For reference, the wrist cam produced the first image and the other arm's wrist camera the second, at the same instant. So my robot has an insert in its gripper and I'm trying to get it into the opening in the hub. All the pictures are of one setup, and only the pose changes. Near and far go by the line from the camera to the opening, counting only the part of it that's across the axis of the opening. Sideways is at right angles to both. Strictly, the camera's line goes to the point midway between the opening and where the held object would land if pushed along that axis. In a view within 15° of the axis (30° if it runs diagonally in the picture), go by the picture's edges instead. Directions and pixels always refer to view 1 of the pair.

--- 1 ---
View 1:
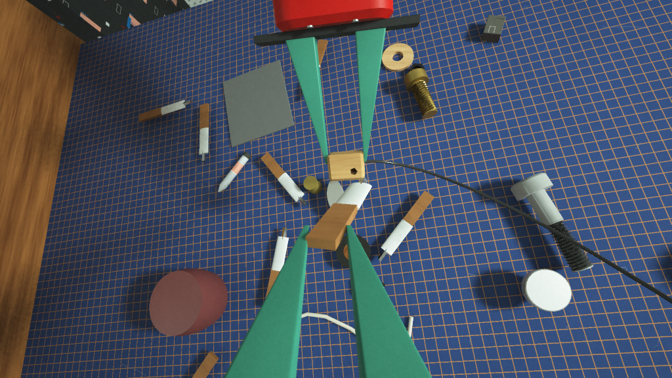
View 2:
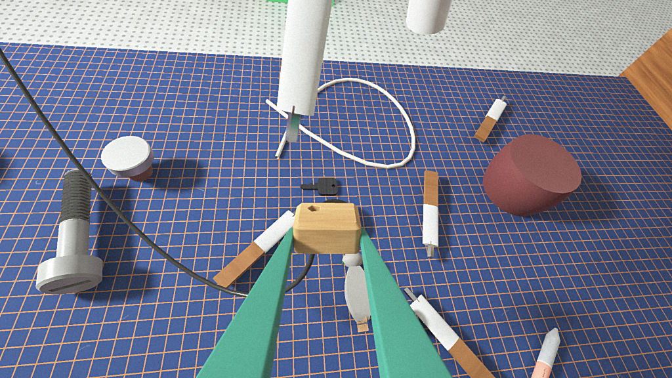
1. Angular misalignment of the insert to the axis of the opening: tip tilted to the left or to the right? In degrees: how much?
10 degrees right
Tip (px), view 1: [364, 180]

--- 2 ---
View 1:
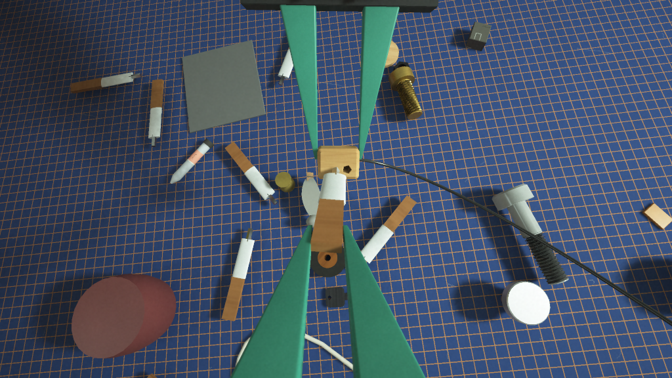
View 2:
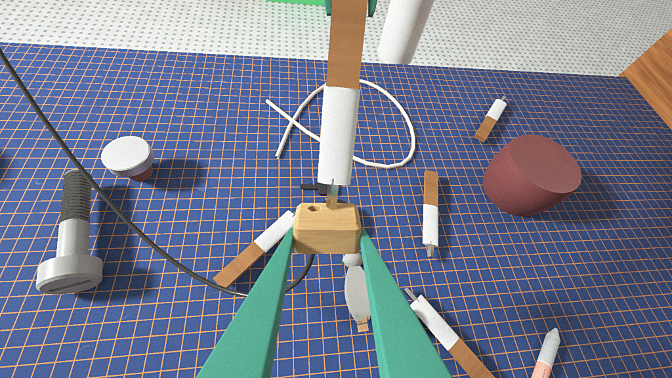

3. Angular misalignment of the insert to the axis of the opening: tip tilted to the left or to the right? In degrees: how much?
4 degrees right
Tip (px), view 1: [335, 170]

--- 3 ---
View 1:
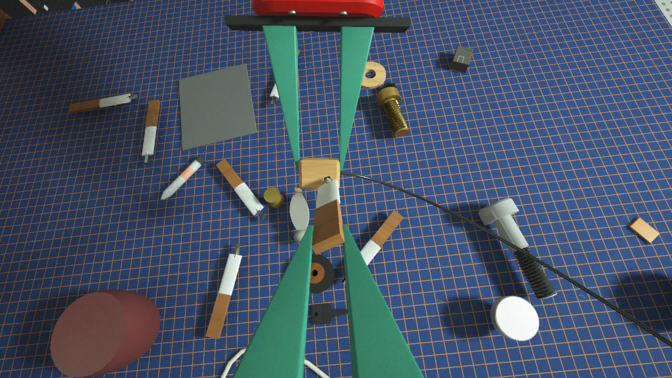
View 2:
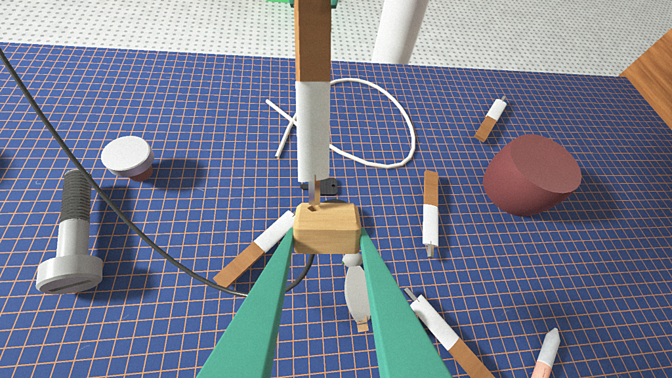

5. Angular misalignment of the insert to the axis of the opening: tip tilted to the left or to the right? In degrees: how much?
0 degrees
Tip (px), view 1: [327, 180]

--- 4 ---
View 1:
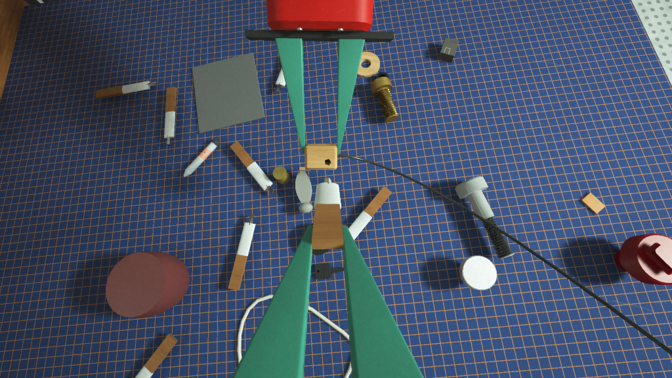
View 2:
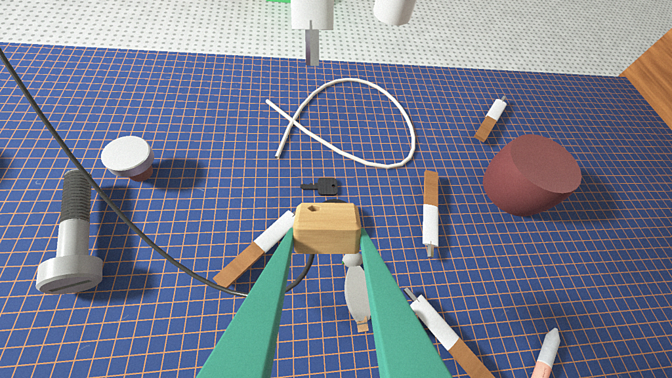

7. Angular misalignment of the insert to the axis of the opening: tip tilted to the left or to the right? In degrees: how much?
0 degrees
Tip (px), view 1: [327, 180]

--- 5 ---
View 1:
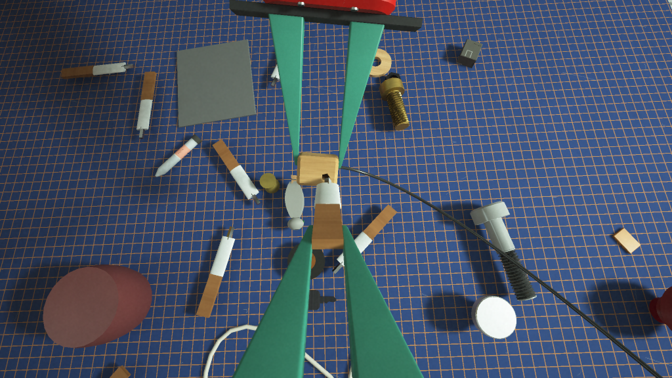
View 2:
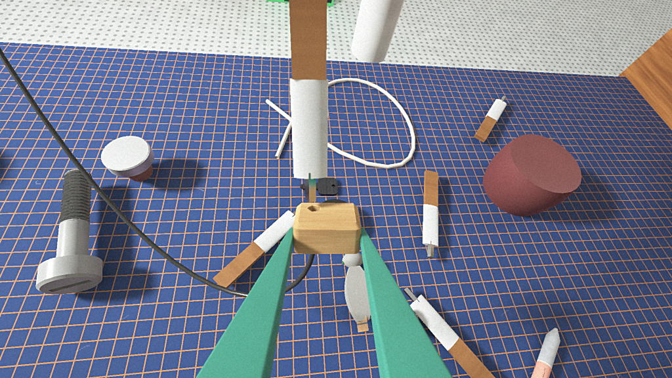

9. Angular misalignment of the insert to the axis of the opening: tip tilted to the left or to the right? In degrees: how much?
0 degrees
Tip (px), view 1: [327, 180]

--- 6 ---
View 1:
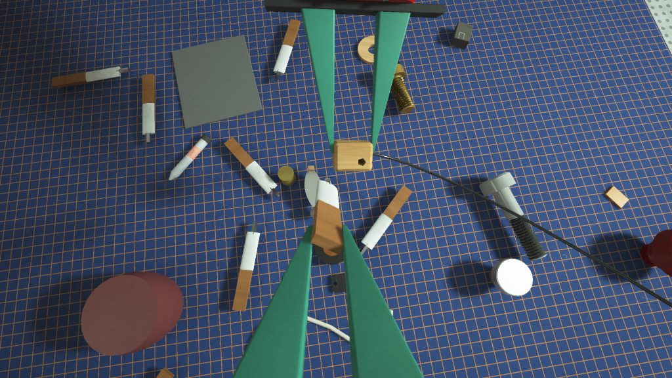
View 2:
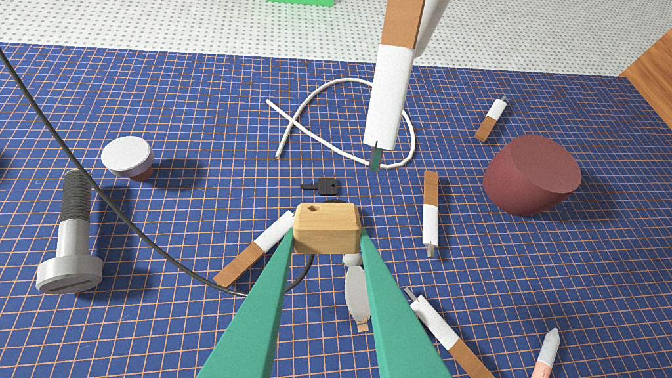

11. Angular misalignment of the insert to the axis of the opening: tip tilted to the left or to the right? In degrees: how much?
4 degrees right
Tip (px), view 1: [327, 180]
